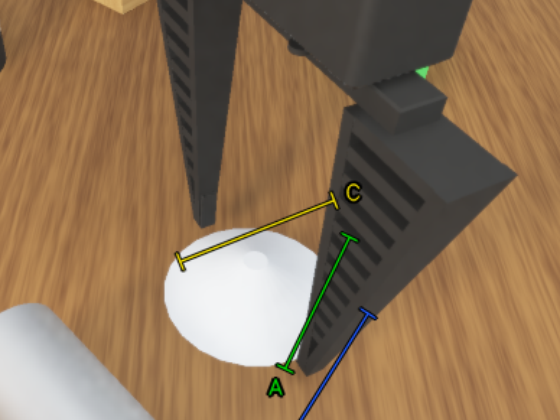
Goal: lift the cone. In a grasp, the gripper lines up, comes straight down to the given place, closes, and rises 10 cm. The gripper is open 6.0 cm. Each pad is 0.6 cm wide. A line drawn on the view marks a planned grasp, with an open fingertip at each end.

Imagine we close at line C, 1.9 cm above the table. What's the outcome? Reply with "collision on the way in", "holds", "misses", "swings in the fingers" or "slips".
misses
